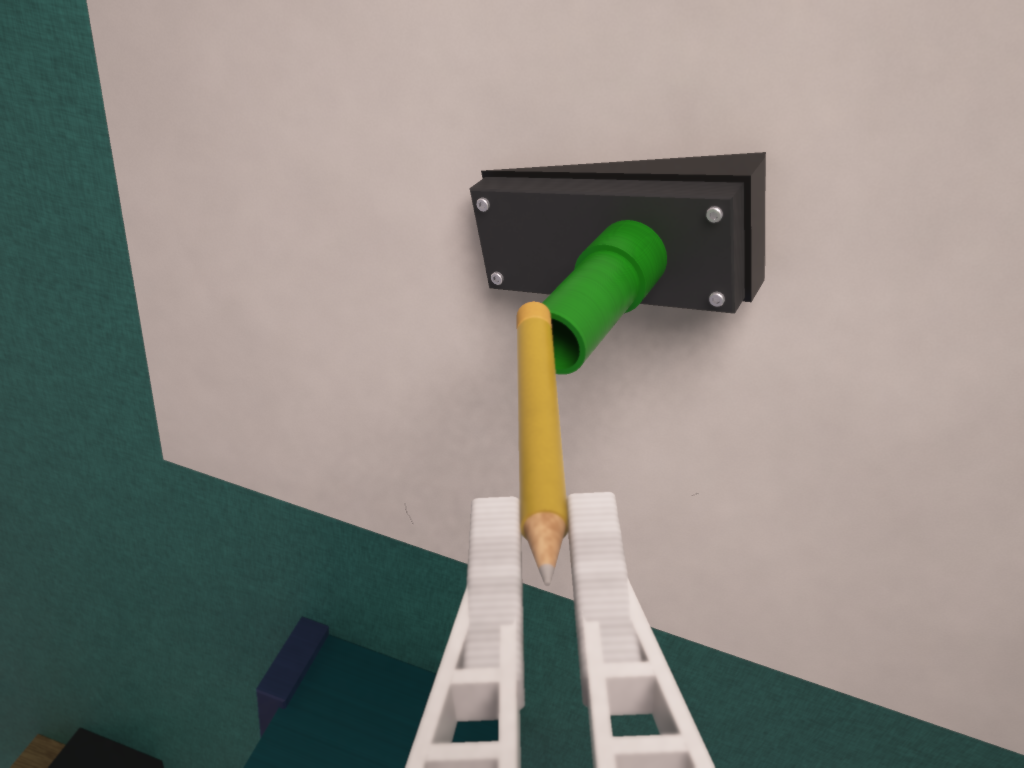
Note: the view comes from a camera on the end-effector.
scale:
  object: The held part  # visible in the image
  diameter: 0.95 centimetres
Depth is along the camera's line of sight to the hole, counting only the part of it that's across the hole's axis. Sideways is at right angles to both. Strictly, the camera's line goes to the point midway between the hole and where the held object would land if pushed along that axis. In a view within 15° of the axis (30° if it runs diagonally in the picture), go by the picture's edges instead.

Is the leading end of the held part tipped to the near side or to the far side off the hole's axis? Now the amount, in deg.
far side, 20°
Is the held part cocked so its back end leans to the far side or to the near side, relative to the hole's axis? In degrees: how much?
near side, 20°
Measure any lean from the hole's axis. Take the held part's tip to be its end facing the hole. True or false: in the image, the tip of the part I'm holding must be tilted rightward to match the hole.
True
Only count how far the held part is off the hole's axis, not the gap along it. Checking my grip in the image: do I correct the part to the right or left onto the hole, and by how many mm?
Right, 9.5 mm
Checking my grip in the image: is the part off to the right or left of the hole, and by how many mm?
Left, 9.5 mm
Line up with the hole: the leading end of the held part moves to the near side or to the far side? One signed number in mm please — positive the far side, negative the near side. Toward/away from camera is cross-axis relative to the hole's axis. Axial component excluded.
+4.9
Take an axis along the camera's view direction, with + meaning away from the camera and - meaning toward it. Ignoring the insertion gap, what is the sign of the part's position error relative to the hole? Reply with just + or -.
-
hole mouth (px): (552, 343)
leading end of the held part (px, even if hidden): (533, 314)
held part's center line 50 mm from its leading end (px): (539, 422)
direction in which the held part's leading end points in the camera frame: [0.00, -0.56, 0.83]
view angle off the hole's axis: 42°
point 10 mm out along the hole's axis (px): (536, 362)
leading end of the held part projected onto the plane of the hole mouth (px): (536, 311)
